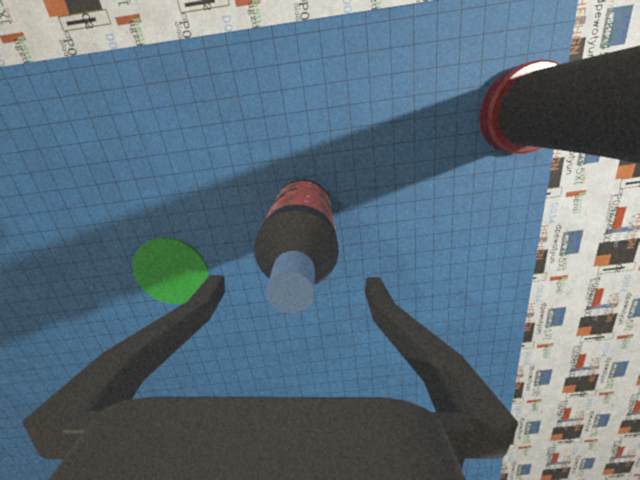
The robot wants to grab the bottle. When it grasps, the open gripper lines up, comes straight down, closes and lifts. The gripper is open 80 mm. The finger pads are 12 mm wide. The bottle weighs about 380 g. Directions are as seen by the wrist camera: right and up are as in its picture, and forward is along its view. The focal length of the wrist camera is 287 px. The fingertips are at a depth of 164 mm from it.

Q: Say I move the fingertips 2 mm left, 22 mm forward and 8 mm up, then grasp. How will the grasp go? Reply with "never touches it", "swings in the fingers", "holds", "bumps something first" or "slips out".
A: holds
